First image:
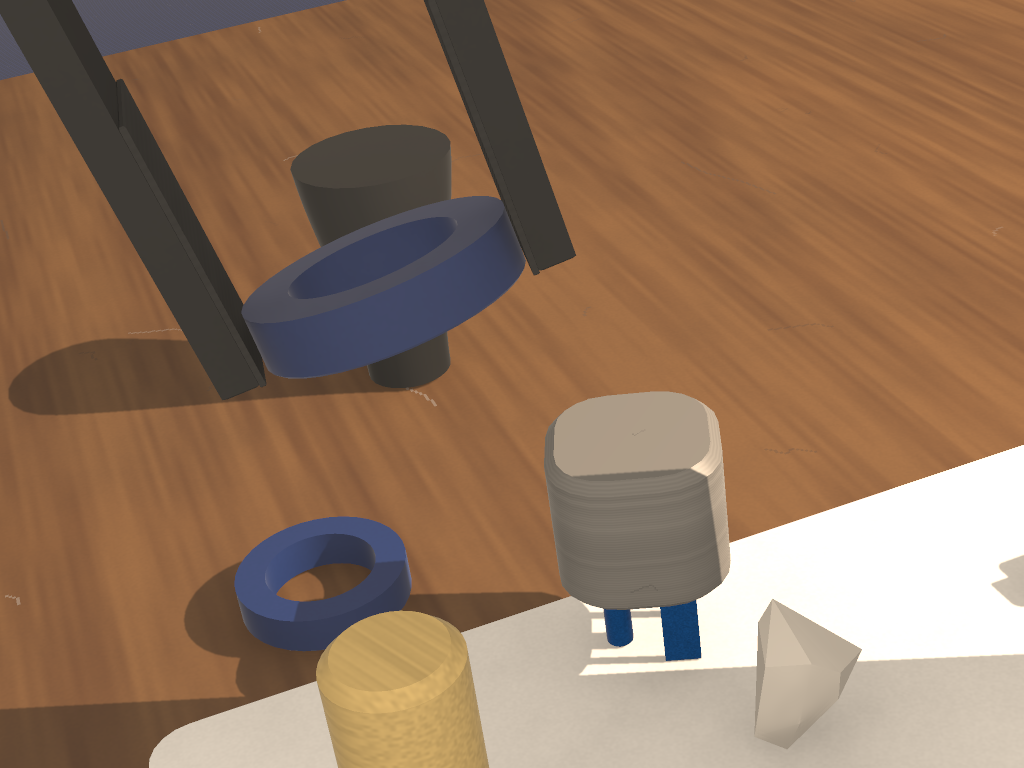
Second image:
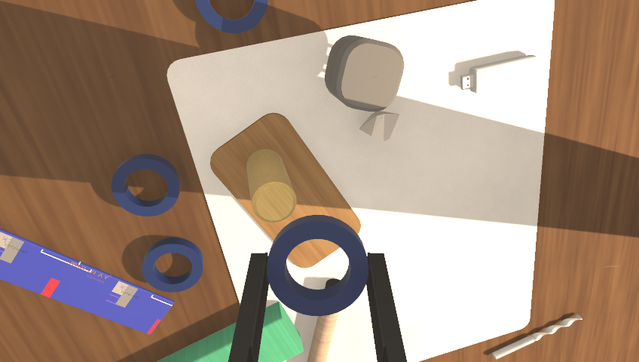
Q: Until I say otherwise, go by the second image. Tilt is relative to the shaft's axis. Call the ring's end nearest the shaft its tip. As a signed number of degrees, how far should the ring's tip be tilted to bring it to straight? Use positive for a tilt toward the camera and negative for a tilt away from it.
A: +13°

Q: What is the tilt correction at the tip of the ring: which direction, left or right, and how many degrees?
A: Left, 9°

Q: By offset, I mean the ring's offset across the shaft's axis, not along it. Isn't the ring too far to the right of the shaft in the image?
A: Yes

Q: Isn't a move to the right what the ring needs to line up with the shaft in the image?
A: No

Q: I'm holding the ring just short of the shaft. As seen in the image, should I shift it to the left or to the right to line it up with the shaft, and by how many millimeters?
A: To the left, 9.2 mm
